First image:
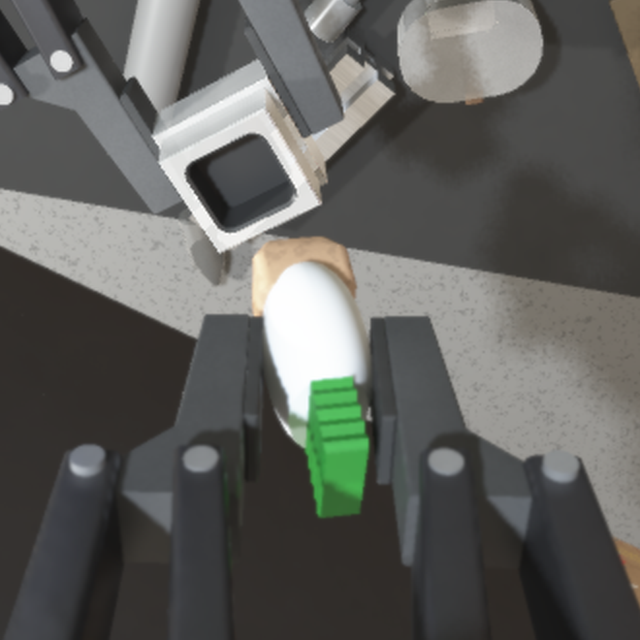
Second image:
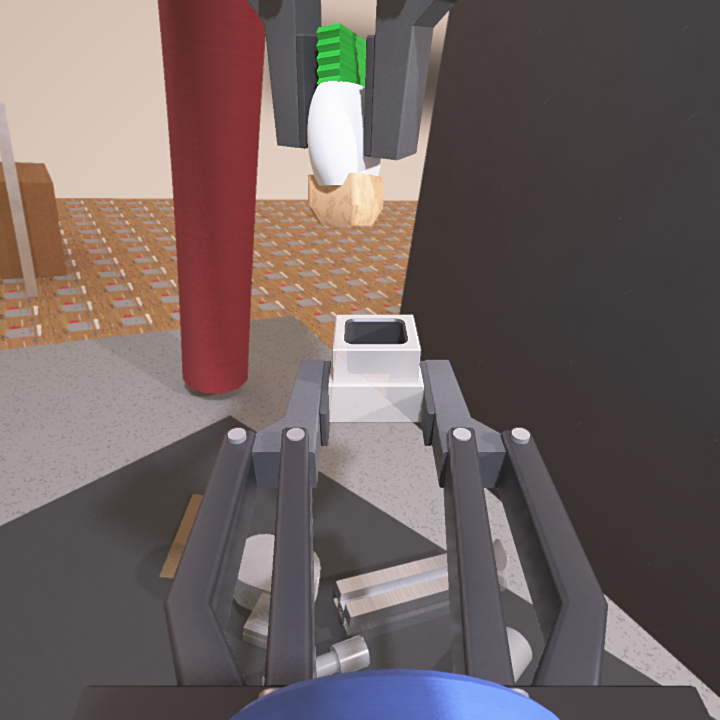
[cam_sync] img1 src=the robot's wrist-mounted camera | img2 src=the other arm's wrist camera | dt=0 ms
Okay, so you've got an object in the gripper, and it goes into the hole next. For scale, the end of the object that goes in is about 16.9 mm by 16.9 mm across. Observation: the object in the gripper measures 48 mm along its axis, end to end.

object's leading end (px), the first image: (294, 262)
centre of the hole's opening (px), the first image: (241, 184)
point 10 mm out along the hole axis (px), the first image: (241, 207)
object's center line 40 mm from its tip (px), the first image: (333, 439)
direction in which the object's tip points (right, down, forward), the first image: [-0.14, -0.71, 0.69]
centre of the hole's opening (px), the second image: (375, 330)
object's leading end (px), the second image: (346, 225)
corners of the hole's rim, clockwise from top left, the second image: (347, 319), (402, 319), (406, 343), (346, 343)
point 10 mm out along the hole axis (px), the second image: (376, 300)
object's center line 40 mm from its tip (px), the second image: (346, 71)
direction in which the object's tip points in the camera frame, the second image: [-0.01, 0.97, 0.25]
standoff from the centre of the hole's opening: 31.4 mm
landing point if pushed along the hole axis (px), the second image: (347, 324)
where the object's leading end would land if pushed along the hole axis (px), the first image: (288, 183)
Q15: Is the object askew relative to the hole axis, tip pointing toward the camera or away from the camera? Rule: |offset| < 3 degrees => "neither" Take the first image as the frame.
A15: toward
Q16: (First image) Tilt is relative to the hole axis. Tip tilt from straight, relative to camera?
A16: 13° toward the camera.
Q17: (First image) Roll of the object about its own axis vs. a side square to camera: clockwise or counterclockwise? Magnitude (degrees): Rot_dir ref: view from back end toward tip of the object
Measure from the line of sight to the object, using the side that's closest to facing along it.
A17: clockwise, 11 degrees
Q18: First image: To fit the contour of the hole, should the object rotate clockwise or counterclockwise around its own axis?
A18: counterclockwise
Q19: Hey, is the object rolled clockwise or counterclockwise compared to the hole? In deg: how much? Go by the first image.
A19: clockwise, 28 degrees
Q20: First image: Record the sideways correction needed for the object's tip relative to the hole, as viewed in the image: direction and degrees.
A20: Right, 6°
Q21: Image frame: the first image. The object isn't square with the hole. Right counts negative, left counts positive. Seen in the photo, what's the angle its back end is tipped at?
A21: -6°
